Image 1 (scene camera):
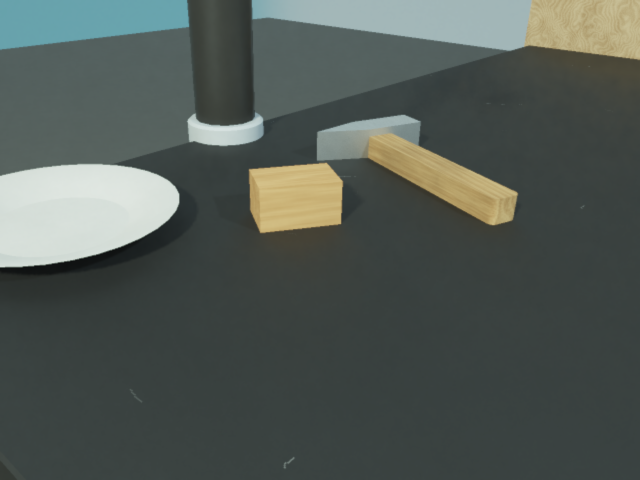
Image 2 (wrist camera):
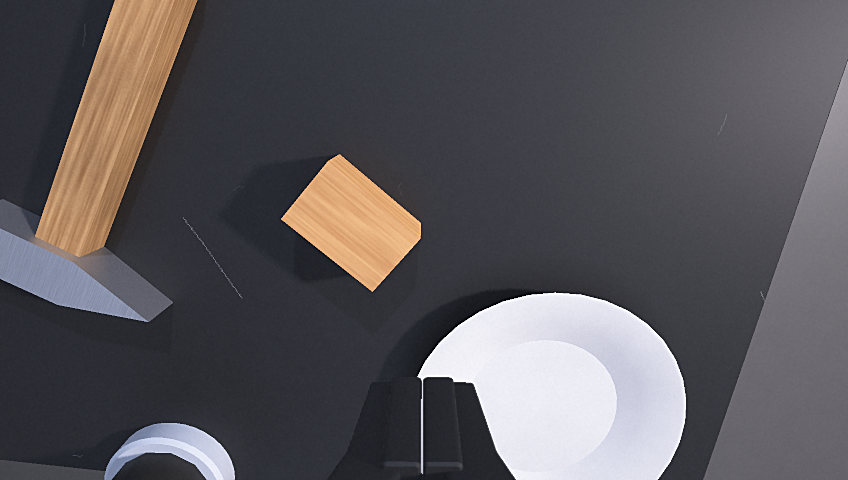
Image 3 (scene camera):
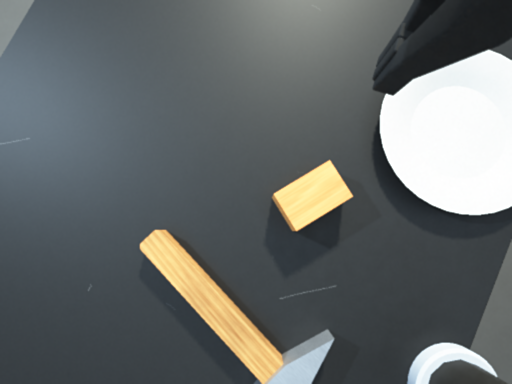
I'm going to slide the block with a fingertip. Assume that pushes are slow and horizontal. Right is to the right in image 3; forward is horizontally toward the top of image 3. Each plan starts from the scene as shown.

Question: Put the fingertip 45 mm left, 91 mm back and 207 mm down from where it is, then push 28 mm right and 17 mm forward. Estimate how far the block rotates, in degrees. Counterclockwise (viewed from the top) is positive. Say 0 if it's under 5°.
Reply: 15

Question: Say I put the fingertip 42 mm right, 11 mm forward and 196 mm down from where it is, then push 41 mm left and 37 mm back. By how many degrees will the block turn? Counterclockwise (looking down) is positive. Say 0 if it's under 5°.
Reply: 7

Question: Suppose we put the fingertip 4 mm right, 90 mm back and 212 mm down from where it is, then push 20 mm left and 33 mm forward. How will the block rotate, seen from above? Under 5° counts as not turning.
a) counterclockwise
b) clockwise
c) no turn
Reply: b

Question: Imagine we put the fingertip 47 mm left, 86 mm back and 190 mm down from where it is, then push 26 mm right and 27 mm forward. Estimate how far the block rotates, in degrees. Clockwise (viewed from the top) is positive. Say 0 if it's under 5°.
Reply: 0

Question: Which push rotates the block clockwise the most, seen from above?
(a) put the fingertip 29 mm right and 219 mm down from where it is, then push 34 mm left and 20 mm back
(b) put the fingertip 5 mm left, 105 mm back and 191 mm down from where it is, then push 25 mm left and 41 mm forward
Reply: (b)

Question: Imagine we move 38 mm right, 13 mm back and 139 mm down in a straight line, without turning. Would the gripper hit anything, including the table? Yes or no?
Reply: No

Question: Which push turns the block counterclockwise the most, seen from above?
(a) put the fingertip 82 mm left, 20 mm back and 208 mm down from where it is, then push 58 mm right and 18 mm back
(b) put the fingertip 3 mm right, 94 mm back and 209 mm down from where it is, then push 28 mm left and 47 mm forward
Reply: (a)
